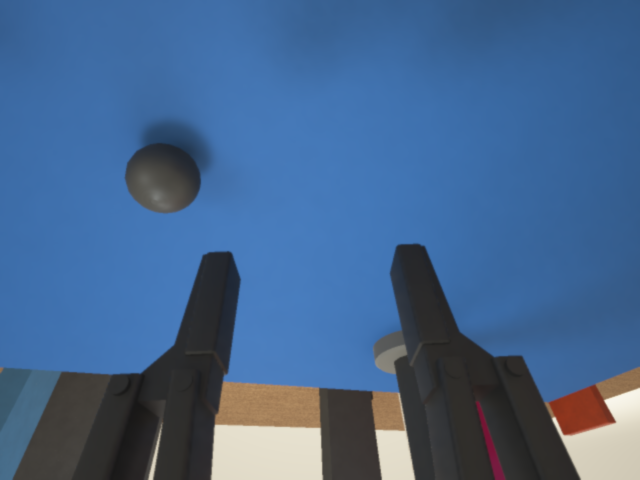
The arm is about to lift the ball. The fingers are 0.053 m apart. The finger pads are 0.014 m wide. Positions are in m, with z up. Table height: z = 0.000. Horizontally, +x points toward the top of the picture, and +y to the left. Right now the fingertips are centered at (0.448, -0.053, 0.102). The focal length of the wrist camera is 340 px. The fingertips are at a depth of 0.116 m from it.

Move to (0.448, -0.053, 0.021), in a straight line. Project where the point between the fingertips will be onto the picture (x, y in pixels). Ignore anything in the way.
(309, 132)

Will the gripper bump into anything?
No

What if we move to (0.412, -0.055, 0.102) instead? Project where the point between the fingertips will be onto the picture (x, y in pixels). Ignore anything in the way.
(319, 313)

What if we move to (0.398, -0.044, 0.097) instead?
(296, 320)

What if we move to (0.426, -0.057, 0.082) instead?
(323, 257)

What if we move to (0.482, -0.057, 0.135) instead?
(337, 287)

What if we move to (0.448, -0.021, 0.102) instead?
(221, 265)

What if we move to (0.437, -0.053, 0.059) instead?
(312, 201)

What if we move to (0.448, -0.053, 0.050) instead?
(311, 168)

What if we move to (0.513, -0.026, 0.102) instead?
(173, 64)
